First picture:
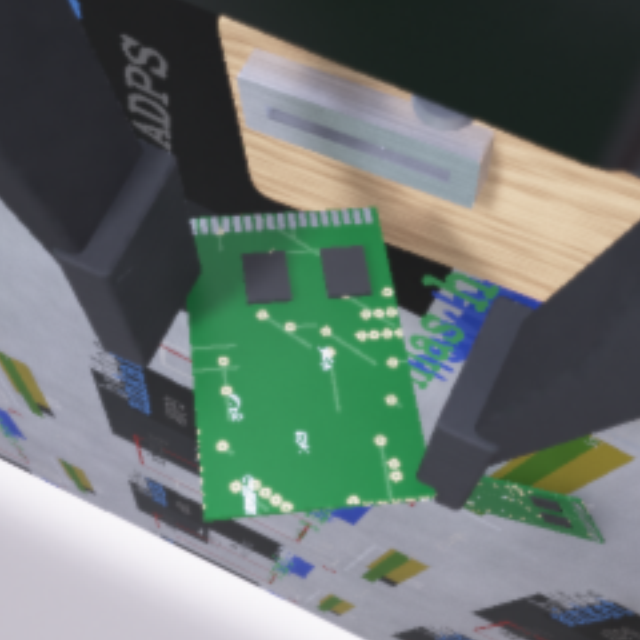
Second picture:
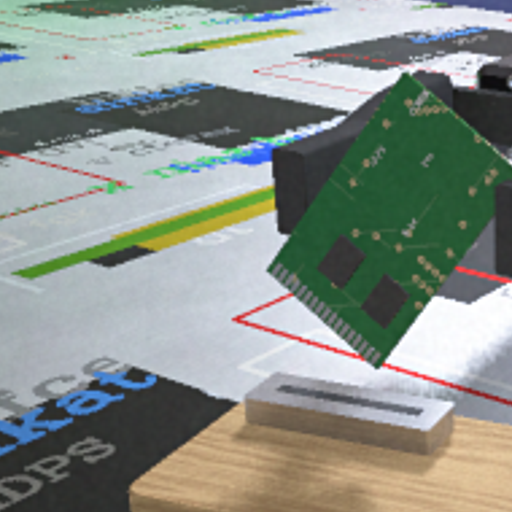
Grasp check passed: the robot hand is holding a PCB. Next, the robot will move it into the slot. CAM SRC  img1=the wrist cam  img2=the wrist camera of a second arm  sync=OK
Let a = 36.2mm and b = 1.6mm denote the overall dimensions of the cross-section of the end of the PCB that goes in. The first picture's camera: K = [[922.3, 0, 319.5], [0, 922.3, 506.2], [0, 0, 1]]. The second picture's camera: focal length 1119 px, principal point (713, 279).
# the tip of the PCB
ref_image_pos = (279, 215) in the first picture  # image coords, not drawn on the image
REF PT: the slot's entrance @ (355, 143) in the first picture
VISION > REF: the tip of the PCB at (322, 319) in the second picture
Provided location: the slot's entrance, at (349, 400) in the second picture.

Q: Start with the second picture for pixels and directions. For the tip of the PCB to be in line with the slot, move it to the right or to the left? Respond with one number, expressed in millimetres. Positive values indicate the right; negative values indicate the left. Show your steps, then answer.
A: Tip at (322, 319), slot at (349, 400)
Gap along the axis ≈ 20.1 mm
Pushed straight in, it lands at (327, 394)
Its miss has a component of 20.9 px to the left
Scale that way ≈ 4.33 px/mm
Offset = 20.9 / 4.33 = 4.8 mm
Answer: 4.8

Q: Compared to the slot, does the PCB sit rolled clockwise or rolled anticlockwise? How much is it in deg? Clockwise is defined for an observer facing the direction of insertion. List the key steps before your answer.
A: Across its tip, its midline runs from (267, 270) to (377, 369)
Matched to the slot, that would run from (263, 271) to (380, 368)
So it's rolled about 5° clockwise
Answer: Clockwise, 5°

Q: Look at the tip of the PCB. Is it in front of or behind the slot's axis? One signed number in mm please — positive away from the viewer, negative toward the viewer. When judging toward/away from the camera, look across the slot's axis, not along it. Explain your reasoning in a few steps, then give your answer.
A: The second picture: tip at (322, 319), slot at (349, 400)
The first picture: tip at (279, 215), slot at (355, 143)
Let g be the gap along the axis, d the offset away from the second picture's camera, and s the offset to the right in the second picture
s ≈ -4.8 mm
In the second picture it looks 19.6 mm out along the axis: 0.88 g + 0.47 d = 19.6
In the first picture it looks 17.5 mm out along the axis: 0.84 g - 0.34 d - 0.43 s = 17.5
Solving: g = 20.1 mm, d = 4.2 mm
Answer: 4.2

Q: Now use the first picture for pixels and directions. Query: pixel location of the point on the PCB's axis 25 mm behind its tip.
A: (294, 324)

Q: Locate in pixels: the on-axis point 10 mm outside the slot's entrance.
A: (333, 185)

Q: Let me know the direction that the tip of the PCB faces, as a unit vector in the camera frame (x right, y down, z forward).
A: [-0.13, -0.89, 0.44]

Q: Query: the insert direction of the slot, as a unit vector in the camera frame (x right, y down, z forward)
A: [0.43, -0.87, 0.23]

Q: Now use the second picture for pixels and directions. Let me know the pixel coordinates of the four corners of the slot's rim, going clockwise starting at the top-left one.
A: (274, 390), (282, 384), (425, 409), (418, 416)

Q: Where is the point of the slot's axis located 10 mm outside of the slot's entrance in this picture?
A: (346, 363)

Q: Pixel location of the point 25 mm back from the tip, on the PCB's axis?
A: (378, 241)

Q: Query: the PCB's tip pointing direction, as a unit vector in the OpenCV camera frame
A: [-0.62, 0.74, 0.27]

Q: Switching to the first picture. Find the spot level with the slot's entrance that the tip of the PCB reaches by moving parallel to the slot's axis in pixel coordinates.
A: (326, 130)
